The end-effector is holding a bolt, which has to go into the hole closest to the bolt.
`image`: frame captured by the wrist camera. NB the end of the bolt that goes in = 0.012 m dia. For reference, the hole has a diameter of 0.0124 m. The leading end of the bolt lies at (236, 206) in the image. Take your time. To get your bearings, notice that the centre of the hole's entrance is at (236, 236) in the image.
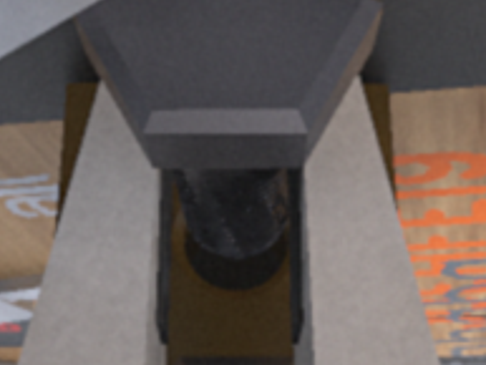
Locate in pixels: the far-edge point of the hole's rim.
(237, 186)
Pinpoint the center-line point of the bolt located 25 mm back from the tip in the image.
(232, 131)
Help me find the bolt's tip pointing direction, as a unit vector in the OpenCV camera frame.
[0.00, 0.39, 0.92]
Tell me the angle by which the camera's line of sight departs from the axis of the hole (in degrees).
18
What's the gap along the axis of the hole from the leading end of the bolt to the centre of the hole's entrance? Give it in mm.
8 mm
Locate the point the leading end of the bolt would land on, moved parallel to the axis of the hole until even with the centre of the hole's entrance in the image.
(235, 229)
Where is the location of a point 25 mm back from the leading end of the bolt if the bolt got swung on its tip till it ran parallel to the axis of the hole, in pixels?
(237, 113)
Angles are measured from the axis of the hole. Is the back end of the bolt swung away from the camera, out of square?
No
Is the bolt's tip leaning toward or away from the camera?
It's leaning away from the camera.
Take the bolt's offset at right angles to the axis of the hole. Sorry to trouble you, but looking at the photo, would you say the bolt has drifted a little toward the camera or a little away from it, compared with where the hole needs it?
away
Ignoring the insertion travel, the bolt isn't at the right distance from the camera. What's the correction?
Bring it closer to the camera.
